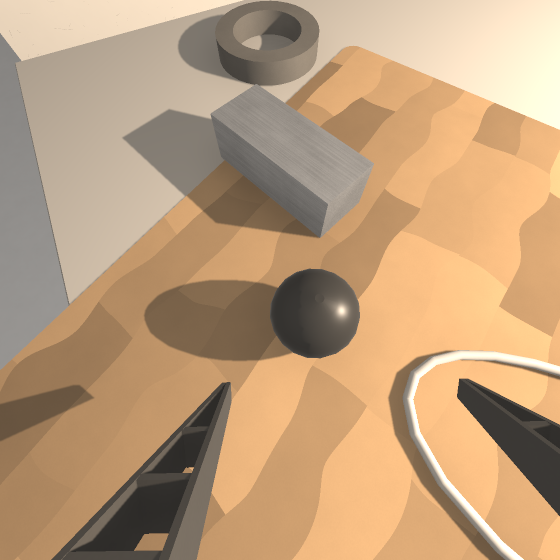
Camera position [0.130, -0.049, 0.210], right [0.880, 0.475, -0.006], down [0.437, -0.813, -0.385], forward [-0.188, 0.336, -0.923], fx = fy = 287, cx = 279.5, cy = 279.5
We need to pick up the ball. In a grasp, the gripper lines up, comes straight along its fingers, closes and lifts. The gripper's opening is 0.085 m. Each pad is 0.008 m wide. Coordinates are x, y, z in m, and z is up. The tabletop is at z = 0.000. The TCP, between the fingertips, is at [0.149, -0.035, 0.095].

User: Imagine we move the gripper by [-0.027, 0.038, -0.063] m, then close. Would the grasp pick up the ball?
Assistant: Yes

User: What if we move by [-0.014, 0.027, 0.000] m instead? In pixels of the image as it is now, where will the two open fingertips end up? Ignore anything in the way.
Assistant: [238, 312] and [442, 309]

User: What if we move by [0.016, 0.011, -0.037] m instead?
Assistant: [282, 389] and [454, 386]

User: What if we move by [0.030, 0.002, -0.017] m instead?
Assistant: [302, 424] and [508, 421]

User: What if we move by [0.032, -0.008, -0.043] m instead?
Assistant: [293, 443] and [469, 440]

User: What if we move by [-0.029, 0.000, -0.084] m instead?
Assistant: [215, 372] and [343, 370]

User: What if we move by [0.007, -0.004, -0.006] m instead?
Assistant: [243, 411] and [464, 407]

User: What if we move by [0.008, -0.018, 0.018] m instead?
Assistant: [211, 463] and [502, 458]

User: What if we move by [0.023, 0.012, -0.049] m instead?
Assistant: [295, 395] and [455, 393]
